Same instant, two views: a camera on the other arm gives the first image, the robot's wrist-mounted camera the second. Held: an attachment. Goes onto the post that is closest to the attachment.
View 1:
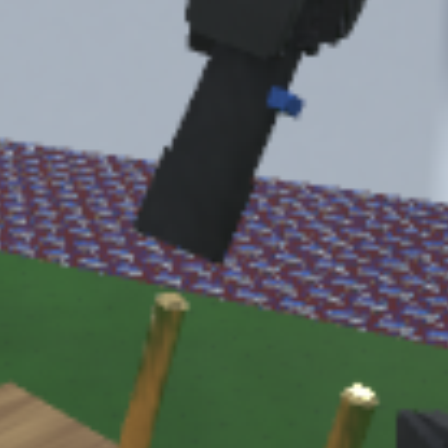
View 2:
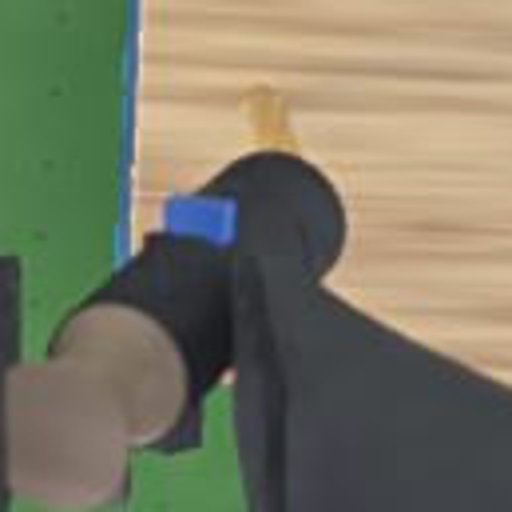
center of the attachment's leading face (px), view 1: [176, 246]
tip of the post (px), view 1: [172, 297]
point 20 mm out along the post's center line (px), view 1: [199, 195]
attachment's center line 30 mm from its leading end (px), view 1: [241, 90]
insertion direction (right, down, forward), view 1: [-0.20, 0.90, 0.38]
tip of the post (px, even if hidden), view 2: [287, 180]
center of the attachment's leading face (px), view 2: [275, 221]
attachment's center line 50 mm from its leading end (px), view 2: [128, 364]
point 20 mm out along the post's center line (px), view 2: [303, 225]
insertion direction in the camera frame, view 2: [0.01, -0.16, 0.99]
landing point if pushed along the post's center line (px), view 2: [270, 202]
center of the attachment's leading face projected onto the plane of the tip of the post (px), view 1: [166, 288]
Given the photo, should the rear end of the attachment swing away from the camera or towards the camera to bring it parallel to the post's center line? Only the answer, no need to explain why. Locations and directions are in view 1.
towards
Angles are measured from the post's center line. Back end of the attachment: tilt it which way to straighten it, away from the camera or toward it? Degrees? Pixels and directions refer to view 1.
Toward the camera, 19°
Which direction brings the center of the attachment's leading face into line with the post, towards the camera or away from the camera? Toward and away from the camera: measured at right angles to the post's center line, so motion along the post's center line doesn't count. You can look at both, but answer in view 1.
towards
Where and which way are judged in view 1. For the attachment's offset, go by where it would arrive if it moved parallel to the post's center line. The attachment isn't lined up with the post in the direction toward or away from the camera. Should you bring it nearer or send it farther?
Nearer
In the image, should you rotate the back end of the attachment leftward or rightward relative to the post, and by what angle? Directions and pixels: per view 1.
Leftward, 8°
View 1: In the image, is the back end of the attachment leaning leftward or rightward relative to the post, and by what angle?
Rightward, 8°
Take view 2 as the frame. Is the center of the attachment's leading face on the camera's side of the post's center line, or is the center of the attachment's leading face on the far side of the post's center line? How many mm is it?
far side, 2 mm
